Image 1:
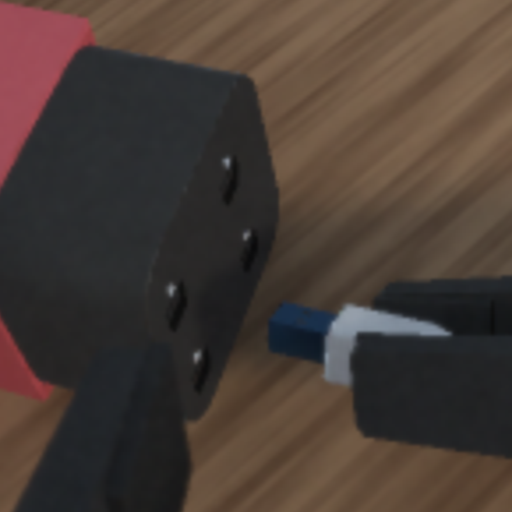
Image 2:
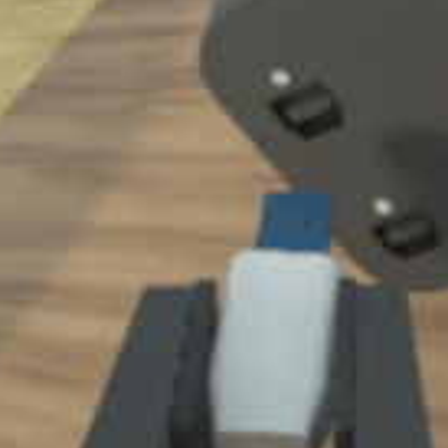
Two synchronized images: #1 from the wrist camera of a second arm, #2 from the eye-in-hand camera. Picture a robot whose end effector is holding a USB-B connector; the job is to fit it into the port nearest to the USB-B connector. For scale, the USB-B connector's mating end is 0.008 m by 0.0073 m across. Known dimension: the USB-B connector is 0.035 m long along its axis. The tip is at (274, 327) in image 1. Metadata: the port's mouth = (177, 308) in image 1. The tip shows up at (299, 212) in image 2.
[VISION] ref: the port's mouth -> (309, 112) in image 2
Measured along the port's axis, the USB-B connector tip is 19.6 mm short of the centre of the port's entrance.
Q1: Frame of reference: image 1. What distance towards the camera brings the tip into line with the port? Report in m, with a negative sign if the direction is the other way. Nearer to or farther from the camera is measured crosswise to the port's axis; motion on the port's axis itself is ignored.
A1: 0.0006

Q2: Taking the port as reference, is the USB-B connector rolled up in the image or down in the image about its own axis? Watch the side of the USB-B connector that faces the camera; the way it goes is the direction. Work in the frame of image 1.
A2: Up

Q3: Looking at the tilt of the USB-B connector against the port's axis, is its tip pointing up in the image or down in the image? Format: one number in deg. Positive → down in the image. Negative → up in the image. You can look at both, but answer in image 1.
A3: 0

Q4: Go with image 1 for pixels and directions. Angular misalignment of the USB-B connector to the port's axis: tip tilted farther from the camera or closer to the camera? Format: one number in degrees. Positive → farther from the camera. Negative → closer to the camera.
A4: -1

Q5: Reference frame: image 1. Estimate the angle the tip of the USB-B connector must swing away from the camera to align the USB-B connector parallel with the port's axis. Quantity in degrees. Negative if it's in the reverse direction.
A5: 1

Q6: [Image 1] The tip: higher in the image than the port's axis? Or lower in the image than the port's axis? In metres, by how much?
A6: 0.0007 m higher

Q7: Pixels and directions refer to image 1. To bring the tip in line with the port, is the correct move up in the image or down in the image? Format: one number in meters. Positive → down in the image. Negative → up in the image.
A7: 0.0007
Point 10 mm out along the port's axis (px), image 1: (225, 319)
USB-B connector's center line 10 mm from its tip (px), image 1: (324, 339)
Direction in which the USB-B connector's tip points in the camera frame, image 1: [-0.98, -0.20, 0.09]
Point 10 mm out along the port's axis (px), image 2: (301, 162)
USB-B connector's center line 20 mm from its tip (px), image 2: (280, 341)
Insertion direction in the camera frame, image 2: [0.03, -0.61, 0.79]
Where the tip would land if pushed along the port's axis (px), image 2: (316, 111)
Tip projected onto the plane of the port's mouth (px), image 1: (179, 304)

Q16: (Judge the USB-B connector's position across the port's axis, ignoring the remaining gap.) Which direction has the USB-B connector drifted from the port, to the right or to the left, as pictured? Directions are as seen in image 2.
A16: It has drifted to the right.

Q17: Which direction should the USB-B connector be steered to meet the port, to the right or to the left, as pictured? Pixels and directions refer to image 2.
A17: It should be steered to the left.
